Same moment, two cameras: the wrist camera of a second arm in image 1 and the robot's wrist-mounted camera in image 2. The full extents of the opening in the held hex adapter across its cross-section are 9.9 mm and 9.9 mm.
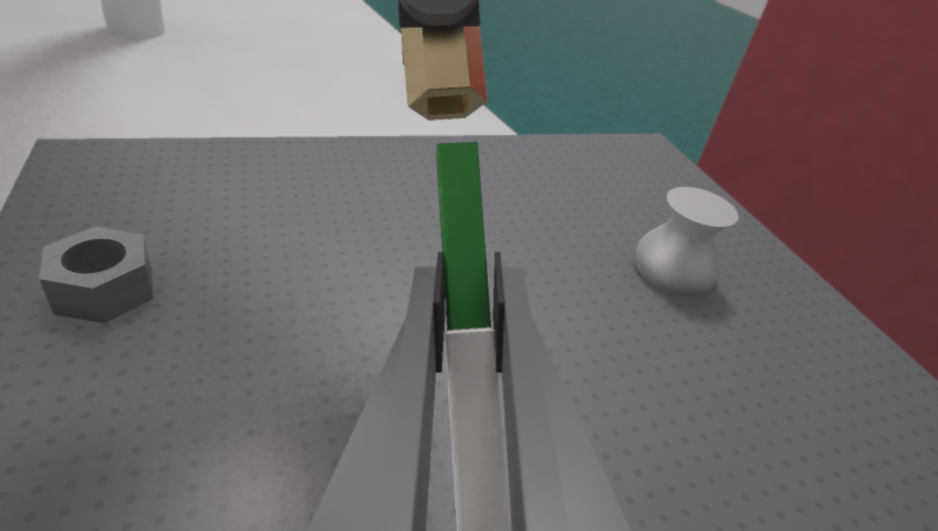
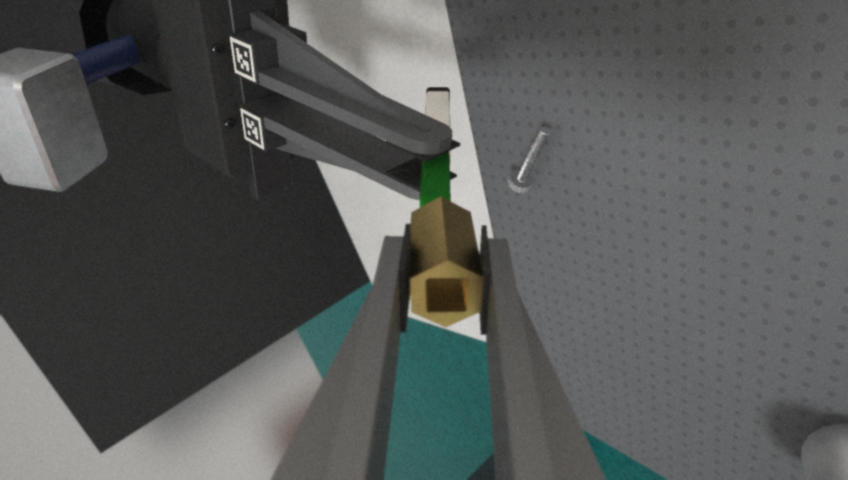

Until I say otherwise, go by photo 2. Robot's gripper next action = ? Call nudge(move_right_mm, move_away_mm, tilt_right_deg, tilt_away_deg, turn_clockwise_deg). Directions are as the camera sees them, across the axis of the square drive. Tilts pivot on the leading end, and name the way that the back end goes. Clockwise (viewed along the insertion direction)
nudge(-1.7, 1.2, -3, 1, -1)

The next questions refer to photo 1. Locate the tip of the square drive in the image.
[456, 149]

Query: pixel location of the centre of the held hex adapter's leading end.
[447, 105]

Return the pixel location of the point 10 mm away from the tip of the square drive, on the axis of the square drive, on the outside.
[453, 108]

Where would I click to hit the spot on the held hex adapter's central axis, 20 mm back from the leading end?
[440, 29]

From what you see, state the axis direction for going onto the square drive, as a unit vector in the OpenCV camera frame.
[0.07, 0.99, -0.13]

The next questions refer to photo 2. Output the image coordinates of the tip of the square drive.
[435, 210]

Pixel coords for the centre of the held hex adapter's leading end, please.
[440, 226]

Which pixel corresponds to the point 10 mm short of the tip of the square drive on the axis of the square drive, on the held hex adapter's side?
[434, 227]

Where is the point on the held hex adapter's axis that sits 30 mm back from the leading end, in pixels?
[446, 289]

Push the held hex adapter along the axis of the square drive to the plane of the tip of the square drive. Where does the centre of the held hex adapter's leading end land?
[440, 207]

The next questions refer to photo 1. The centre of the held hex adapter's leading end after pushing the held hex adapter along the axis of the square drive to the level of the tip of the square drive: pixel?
[450, 151]
